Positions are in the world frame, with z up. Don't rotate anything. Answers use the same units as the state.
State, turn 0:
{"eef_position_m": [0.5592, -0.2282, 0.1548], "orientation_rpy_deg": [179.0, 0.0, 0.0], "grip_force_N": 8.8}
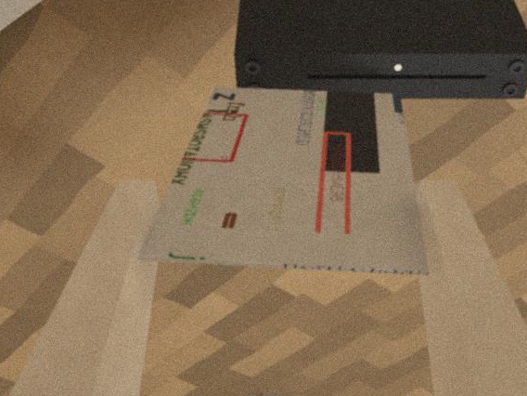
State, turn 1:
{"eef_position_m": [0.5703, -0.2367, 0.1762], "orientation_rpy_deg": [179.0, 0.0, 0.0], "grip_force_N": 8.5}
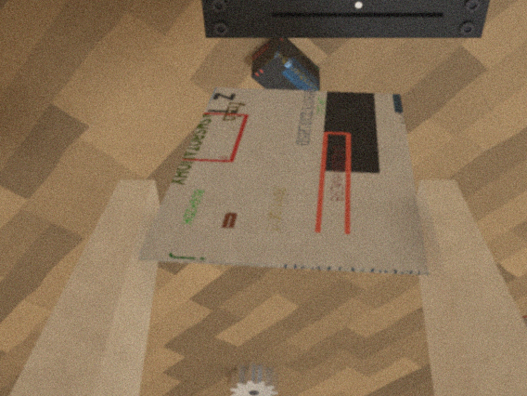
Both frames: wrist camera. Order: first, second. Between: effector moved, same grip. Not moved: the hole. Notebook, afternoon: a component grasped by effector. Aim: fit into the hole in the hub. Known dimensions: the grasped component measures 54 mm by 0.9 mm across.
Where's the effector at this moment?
[0.5703, -0.2367, 0.1762]
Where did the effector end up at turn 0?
[0.5592, -0.2282, 0.1548]
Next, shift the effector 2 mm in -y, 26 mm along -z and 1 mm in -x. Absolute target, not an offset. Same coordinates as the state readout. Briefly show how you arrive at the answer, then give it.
Now at [0.5703, -0.2367, 0.1762]
Move by [-0.0010, -0.0020, -0.0260]
x: 0.5703 - 0.0010 = 0.5693
y: -0.2367 - 0.0020 = -0.2387
z: 0.1762 - 0.0260 = 0.1502
Answer: [0.5693, -0.2387, 0.1502]
